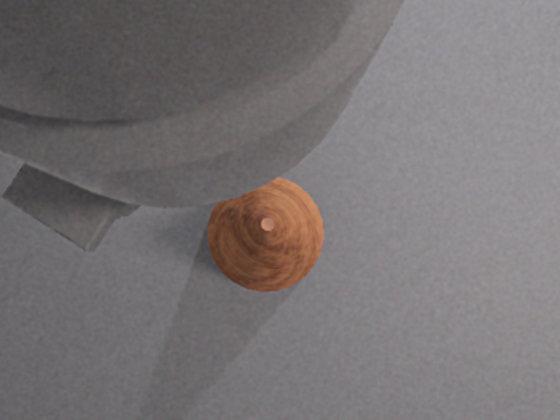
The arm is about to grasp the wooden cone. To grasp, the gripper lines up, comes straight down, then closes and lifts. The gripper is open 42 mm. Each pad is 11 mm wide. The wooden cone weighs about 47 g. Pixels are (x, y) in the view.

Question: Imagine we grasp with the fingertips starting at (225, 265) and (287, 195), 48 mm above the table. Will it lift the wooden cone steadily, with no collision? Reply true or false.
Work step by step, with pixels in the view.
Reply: Way in: clear.
The fingers overlap it by 24 mm from their tips.
Width at the pads: 24 mm
Once gripped, the pads press on it about 20° from head-on.
Weight: about 47 g
Center of mass: (266, 231), 3 mm horizontally from the middle of where it's gripped
The pads can hold that.
Answer: true
